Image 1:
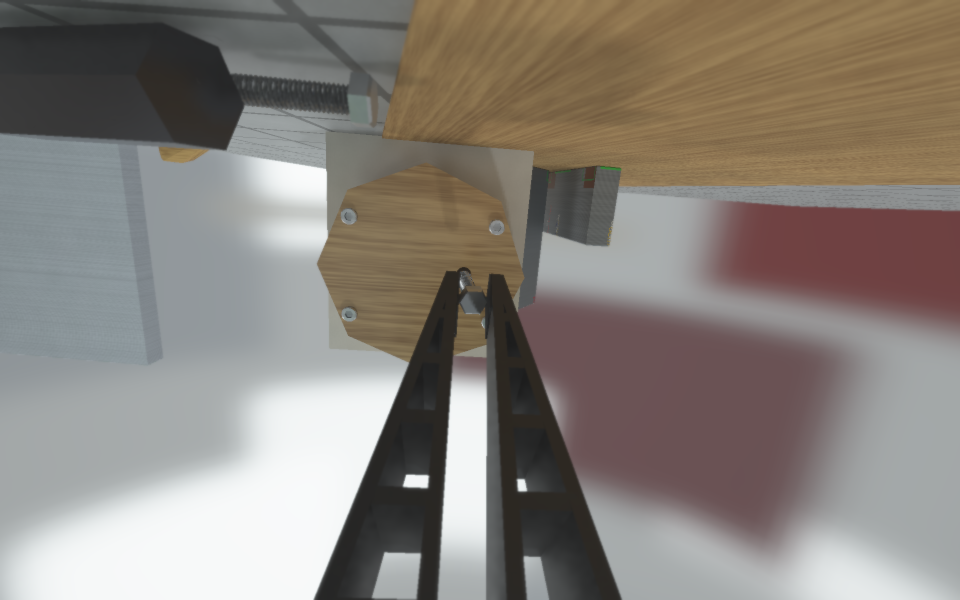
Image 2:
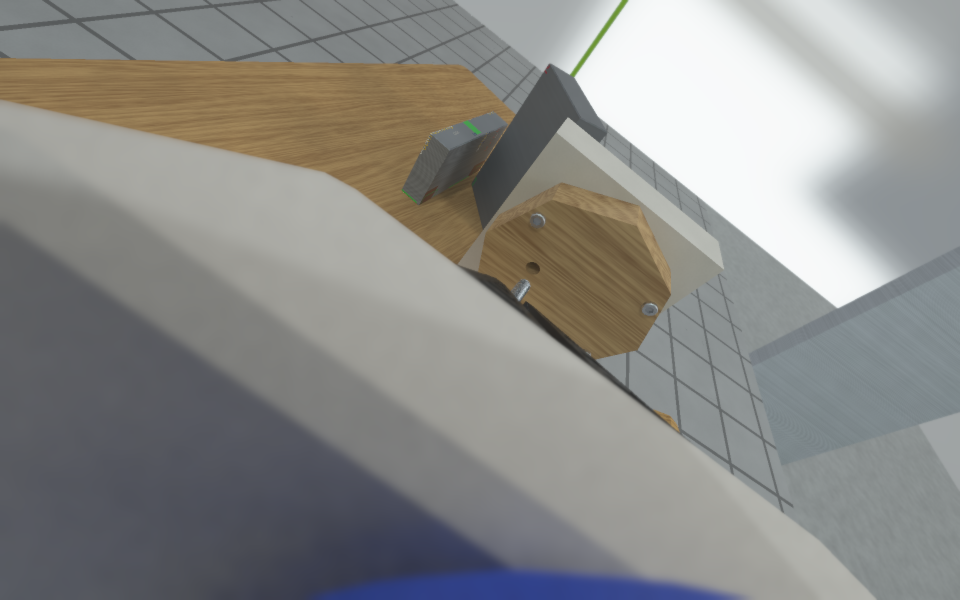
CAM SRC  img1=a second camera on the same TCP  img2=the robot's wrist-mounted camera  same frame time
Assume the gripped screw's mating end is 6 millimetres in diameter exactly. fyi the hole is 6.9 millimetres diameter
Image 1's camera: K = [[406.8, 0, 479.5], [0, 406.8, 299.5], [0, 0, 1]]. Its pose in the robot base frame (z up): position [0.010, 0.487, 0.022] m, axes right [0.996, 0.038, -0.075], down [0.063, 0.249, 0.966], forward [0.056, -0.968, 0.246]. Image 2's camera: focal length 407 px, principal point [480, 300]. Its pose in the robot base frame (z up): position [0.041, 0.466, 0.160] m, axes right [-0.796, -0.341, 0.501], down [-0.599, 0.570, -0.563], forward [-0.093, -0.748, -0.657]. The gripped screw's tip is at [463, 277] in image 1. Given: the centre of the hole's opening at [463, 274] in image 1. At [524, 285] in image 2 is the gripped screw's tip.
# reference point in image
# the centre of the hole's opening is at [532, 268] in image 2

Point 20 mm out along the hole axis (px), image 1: [463, 284]
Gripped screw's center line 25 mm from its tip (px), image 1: [472, 299]
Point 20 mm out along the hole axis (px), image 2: [521, 292]
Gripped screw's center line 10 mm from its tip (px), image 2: [517, 294]
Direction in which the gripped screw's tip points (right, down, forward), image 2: [0.38, -0.42, 0.82]
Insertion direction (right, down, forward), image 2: [0.34, -0.57, 0.75]
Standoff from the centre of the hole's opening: 13 mm
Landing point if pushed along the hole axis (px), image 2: [531, 270]
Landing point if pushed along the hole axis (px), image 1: [463, 271]
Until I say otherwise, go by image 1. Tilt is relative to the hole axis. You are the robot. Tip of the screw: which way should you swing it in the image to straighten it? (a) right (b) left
a
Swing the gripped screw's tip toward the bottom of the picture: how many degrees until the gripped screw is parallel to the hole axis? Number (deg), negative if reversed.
7
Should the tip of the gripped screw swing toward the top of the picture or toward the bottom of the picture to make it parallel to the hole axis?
Down
